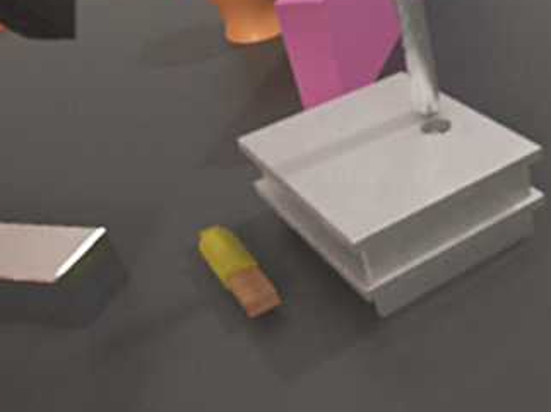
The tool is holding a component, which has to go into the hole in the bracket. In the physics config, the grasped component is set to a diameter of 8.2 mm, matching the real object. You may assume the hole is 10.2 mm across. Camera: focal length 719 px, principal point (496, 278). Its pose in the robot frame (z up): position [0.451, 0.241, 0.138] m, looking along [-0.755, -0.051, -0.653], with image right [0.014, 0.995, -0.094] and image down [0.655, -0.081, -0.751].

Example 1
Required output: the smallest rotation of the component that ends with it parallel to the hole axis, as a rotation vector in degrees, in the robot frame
[-1, 2, 0]
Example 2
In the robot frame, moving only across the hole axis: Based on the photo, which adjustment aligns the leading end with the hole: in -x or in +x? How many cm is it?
+x, 1.10 cm
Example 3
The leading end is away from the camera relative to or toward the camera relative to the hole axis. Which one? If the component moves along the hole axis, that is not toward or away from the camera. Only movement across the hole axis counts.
Away
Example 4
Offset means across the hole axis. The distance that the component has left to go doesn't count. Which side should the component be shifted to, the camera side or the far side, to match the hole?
The camera side, 11.3 mm.
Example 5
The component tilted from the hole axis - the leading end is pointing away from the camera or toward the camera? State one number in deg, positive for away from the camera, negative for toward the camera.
-2
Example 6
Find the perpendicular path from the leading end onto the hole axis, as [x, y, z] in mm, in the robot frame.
[11.0, 2.7, 0.0]
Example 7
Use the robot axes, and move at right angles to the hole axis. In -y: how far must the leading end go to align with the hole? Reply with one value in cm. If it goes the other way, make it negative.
-0.27
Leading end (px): (428, 107)
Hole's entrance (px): (435, 127)
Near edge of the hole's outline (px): (437, 135)
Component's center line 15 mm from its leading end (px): (419, 62)
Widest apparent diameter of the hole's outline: 33 px
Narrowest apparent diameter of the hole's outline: 16 px
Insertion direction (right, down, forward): [0.09, 0.75, 0.65]
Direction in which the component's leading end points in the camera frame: [0.12, 0.77, 0.63]
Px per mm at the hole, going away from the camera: 1.6
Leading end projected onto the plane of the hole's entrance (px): (428, 110)
